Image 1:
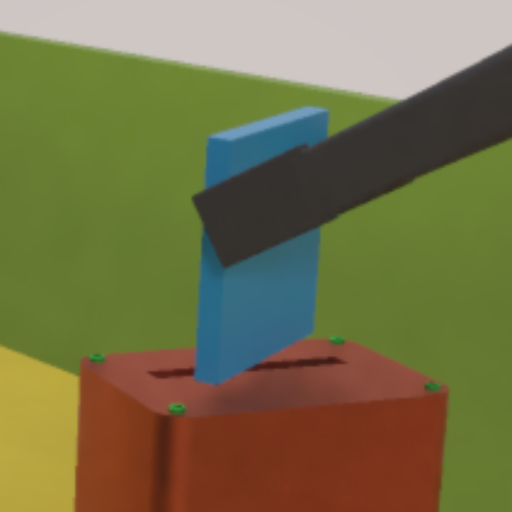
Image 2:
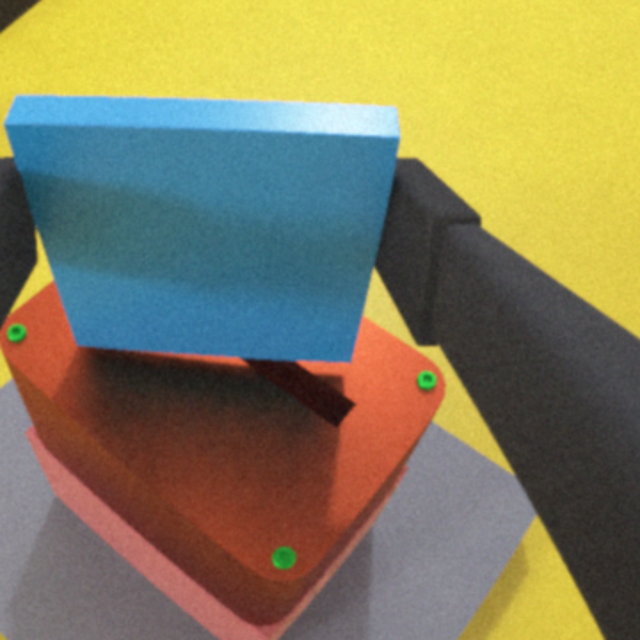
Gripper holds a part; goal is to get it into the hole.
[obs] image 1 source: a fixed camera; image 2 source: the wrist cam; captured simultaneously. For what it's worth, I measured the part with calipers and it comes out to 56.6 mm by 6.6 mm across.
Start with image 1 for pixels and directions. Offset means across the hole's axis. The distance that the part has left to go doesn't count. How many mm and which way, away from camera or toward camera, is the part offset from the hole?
7 mm toward the camera.

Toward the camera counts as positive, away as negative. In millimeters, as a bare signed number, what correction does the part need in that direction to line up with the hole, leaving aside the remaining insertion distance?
-7

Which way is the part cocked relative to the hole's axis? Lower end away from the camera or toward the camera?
Away

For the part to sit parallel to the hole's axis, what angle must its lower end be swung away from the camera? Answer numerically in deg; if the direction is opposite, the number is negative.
-3

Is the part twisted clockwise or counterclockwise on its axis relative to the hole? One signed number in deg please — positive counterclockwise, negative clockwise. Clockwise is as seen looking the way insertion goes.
36

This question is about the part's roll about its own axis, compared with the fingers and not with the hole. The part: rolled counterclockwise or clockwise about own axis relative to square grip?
Clockwise

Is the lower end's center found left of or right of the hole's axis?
Right

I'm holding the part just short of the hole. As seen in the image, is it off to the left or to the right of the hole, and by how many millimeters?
To the right, 2 mm

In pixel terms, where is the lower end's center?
[256, 356]

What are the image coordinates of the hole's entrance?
[249, 367]

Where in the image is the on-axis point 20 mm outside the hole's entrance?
[253, 294]

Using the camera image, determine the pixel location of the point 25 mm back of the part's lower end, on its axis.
[262, 264]

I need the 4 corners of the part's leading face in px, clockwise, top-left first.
[194, 380], [291, 329], [313, 333], [217, 386]

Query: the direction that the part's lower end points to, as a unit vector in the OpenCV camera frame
[-0.05, 0.96, 0.27]

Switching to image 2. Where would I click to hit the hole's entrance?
[238, 339]

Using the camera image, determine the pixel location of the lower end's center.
[213, 342]

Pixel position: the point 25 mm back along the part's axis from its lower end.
[208, 270]

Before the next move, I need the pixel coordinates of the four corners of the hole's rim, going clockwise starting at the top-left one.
[132, 278], [154, 260], [357, 403], [336, 428]

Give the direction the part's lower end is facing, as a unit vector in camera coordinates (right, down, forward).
[0.05, 0.67, 0.74]

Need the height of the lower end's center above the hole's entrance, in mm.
5

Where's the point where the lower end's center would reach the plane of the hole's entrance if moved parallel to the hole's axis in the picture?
[213, 355]

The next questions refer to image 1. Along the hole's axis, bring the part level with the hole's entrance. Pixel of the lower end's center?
[255, 374]
